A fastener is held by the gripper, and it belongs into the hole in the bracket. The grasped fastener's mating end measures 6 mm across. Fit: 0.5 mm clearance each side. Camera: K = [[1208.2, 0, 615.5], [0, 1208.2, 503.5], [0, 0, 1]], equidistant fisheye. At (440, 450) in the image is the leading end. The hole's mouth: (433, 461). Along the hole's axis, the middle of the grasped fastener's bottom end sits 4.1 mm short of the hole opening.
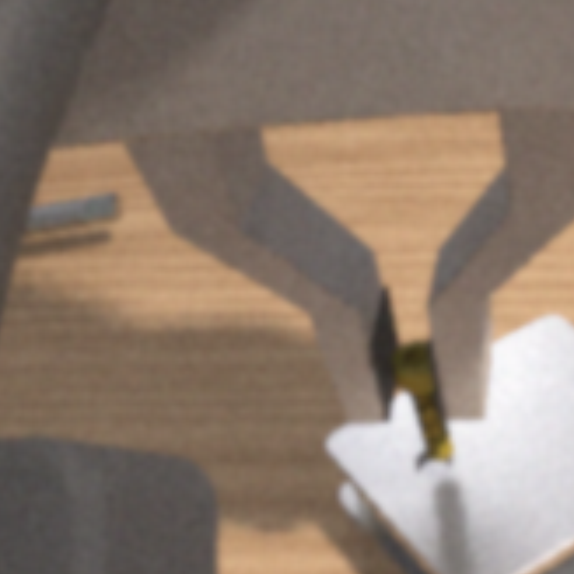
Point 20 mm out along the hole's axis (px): (417, 388)
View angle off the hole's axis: 44°
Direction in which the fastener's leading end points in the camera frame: [0.05, 0.57, 0.82]
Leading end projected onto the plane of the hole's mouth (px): (443, 464)
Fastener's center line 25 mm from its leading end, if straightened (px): (420, 355)
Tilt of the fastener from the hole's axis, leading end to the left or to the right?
Right
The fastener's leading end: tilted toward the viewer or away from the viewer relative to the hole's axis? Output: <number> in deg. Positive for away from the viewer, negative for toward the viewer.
6
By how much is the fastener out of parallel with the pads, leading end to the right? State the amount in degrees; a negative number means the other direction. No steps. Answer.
1
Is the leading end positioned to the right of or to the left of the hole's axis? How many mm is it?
Right, 1.8 mm
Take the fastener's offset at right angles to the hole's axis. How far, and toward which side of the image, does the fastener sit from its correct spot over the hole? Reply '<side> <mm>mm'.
right 1.8mm
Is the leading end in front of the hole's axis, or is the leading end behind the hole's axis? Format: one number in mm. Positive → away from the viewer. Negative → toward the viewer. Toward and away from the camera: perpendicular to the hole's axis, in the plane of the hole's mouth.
-1.5
